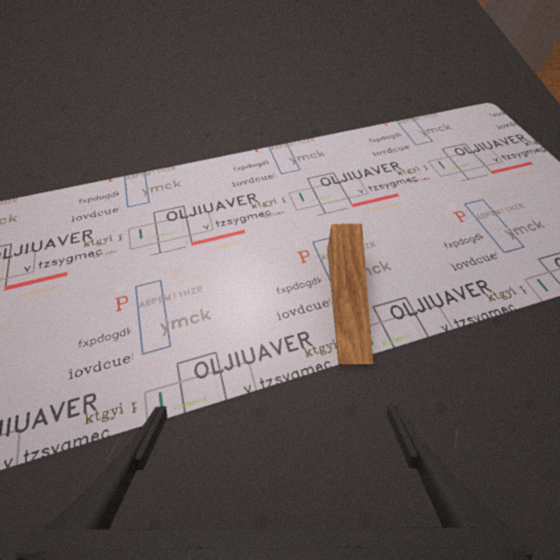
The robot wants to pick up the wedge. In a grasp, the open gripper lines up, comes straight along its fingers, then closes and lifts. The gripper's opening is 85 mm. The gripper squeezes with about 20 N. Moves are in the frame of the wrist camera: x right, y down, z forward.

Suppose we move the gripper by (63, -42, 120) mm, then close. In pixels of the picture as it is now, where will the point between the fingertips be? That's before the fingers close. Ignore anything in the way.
(364, 290)

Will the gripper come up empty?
No
